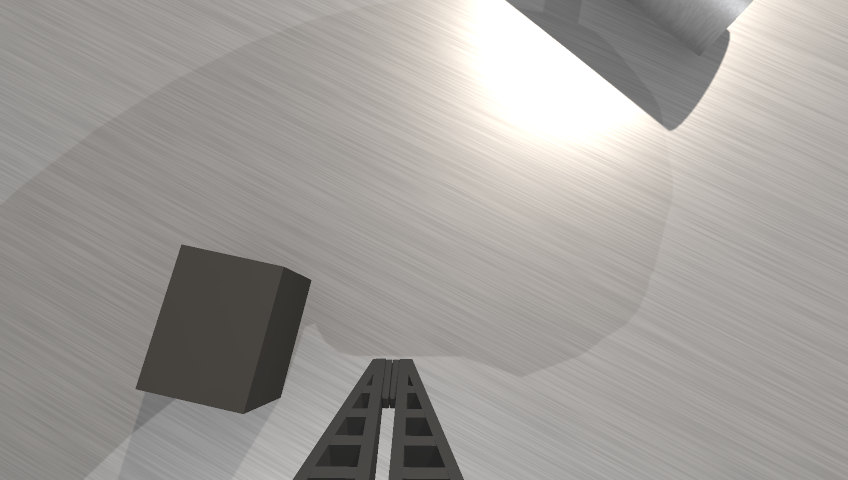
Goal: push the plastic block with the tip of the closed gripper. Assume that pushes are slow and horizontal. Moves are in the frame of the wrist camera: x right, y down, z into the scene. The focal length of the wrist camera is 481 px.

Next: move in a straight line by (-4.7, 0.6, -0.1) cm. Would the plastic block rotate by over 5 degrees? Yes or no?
Yes
